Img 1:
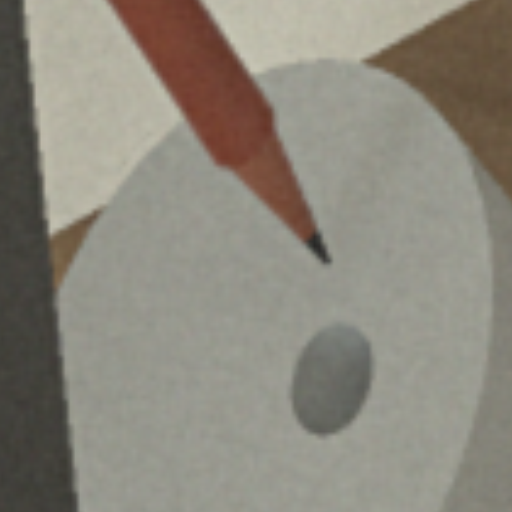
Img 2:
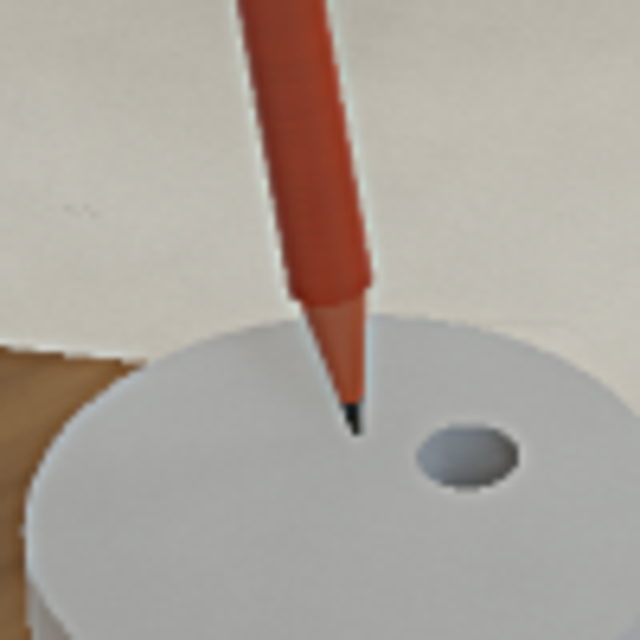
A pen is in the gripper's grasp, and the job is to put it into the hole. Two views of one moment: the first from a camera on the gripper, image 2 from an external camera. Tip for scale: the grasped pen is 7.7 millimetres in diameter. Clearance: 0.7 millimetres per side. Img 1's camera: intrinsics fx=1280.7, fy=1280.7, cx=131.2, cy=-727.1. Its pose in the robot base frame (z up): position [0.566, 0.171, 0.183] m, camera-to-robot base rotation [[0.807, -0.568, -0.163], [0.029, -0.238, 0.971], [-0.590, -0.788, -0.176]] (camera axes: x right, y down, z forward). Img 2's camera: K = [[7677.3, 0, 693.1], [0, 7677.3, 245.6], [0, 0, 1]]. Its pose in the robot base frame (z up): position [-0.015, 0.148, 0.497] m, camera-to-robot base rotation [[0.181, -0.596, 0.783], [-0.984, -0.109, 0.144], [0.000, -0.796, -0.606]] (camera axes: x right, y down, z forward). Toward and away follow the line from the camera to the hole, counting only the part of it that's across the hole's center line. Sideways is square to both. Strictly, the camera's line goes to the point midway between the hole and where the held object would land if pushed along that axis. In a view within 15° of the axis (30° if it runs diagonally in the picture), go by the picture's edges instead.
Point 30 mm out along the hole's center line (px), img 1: [143, 164]
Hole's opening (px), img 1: [331, 377]
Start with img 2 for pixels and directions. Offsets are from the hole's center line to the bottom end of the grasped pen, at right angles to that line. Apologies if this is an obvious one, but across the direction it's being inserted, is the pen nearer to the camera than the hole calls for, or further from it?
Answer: further
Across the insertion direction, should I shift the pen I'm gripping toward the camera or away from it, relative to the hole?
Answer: I should shift it toward the camera.
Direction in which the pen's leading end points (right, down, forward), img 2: [0.12, 0.83, 0.54]
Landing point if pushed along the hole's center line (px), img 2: [357, 435]
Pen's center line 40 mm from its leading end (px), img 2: [289, 52]
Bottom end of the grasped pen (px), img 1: [327, 261]
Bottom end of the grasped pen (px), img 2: [357, 433]
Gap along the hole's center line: 0.2 mm
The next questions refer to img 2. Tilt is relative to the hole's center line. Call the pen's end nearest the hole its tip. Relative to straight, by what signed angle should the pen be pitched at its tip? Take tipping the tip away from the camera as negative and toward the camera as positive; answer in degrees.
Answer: -5°
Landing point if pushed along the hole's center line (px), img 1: [328, 263]
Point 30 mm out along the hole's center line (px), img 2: [462, 185]
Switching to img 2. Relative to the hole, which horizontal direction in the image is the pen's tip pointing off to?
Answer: Right
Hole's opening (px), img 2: [468, 456]
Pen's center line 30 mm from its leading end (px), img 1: [169, 22]
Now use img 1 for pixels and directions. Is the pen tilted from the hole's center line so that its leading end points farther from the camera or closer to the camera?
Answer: Closer
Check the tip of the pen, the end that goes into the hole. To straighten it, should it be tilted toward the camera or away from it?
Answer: Away from it
